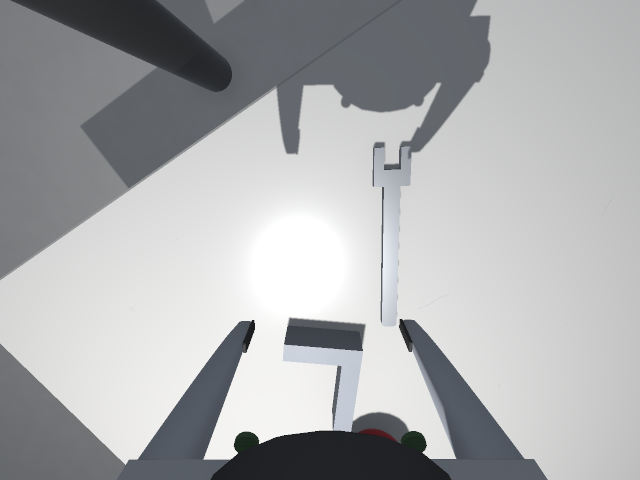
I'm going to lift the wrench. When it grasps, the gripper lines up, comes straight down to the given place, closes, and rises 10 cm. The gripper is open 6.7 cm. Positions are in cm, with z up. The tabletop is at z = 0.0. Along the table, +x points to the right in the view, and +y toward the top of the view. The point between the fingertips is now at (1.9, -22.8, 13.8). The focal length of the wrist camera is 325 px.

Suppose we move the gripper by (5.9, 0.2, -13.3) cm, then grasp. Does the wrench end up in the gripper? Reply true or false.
true
